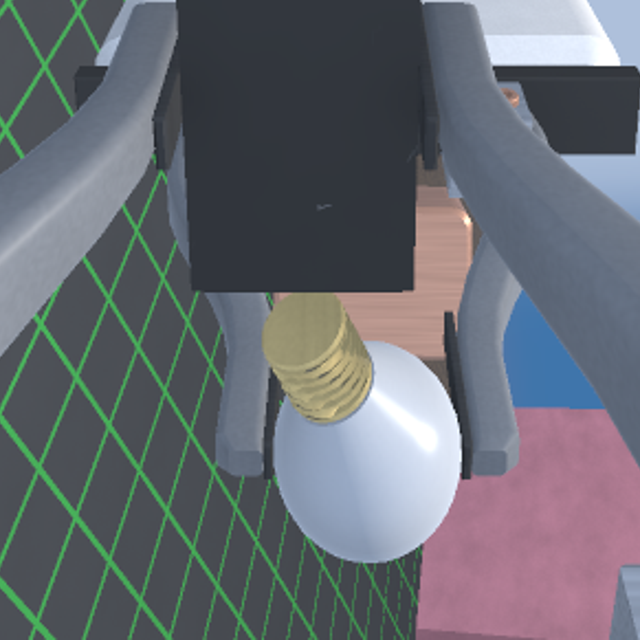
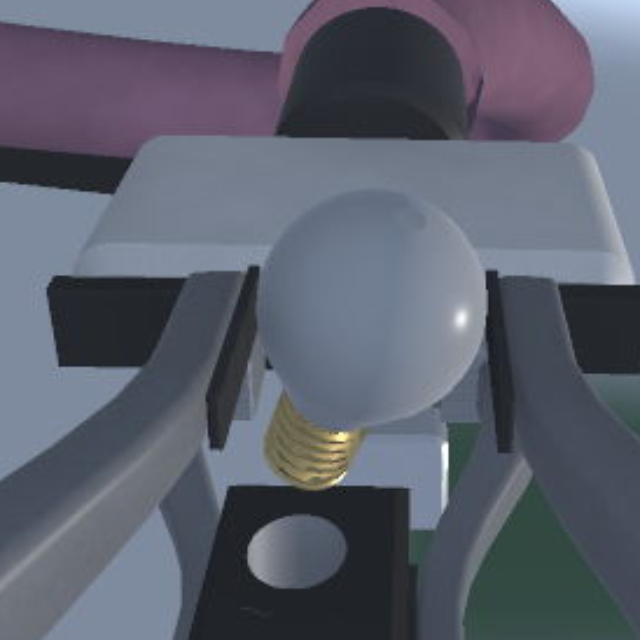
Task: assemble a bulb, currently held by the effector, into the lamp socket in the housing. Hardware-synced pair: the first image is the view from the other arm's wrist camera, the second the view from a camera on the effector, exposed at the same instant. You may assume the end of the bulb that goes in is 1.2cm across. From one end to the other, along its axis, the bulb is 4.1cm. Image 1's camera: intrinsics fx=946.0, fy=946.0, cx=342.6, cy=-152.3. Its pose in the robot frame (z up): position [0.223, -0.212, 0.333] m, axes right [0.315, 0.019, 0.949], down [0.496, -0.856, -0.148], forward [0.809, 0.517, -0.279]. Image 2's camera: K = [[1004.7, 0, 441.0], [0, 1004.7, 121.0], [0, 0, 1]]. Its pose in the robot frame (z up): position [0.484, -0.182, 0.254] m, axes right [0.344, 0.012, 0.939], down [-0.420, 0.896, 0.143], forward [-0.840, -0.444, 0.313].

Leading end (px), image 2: [306, 453]
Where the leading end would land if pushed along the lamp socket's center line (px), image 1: [301, 251]
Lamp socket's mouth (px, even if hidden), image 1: [295, 225]
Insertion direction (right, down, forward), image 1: [0.00, -0.96, -0.27]
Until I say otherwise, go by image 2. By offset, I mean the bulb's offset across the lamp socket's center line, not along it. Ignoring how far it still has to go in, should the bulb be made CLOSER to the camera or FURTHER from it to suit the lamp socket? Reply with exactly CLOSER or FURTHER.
CLOSER
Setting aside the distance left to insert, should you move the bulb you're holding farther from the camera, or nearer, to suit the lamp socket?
Nearer
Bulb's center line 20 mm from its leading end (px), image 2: [353, 347]
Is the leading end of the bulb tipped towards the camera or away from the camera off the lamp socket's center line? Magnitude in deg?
14° away
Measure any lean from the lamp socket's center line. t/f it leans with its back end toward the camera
true
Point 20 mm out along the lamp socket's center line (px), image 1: [297, 350]
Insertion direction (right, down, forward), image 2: [-0.03, 0.94, 0.35]
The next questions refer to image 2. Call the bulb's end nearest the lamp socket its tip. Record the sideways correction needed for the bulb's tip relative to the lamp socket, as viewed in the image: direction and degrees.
Right, 17°
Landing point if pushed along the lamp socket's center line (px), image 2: [308, 523]
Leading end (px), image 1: [302, 325]
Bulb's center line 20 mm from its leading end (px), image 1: [350, 415]
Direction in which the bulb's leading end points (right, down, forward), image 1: [-0.32, -0.84, -0.44]
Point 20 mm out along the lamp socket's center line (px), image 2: [293, 421]
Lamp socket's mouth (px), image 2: [297, 550]
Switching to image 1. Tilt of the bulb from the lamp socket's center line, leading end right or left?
Left
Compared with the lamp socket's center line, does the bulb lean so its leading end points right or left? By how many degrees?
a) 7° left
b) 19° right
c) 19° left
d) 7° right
c
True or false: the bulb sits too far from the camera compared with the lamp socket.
False
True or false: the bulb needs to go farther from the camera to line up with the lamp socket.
True
